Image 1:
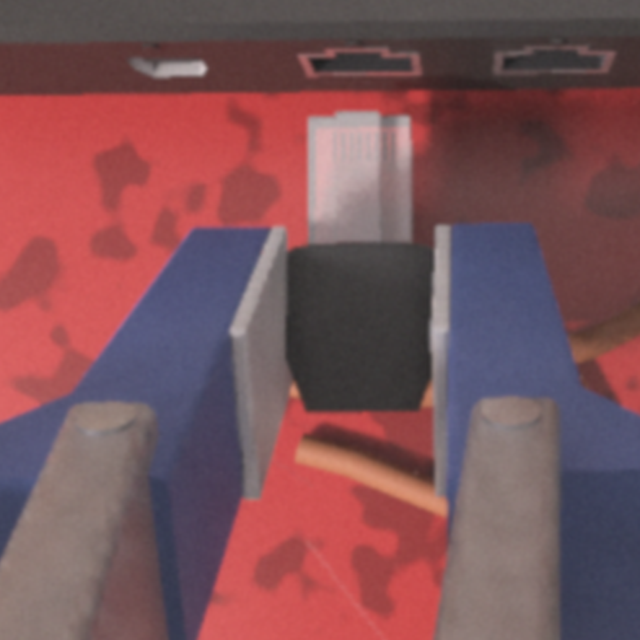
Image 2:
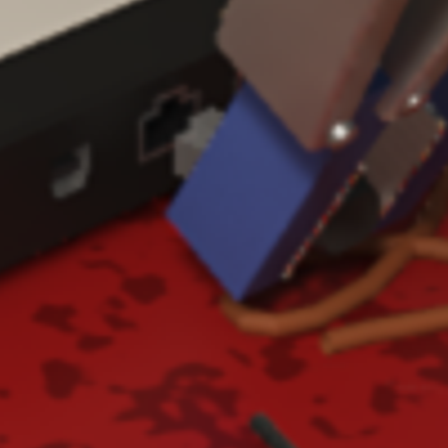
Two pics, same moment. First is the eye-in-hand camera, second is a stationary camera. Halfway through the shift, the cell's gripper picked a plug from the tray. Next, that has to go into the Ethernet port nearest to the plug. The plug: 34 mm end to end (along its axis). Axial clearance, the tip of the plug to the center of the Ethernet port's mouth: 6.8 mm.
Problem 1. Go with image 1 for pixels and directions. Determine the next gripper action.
It's lined up and straight, so guide it straight in.
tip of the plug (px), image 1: (361, 121)
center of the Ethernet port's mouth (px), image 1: (361, 64)
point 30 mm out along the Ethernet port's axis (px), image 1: (362, 319)
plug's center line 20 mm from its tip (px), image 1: (362, 292)
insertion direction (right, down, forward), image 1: [-0.01, -0.99, 0.11]
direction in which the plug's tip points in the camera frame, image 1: [-0.01, -0.99, 0.11]
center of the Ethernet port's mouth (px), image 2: (169, 126)
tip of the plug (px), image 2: (198, 141)
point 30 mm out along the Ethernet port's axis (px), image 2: (303, 195)
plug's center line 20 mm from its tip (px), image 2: (288, 188)
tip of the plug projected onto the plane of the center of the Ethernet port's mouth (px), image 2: (169, 126)
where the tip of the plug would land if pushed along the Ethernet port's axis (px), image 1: (361, 64)
